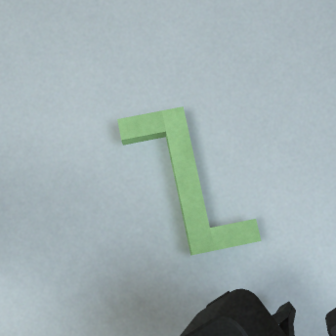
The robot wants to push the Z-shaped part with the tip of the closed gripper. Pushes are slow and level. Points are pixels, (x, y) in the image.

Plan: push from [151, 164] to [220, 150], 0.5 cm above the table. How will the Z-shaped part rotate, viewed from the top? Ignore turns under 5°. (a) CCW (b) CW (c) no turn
b

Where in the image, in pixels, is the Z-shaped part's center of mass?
[186, 180]

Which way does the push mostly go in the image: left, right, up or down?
right
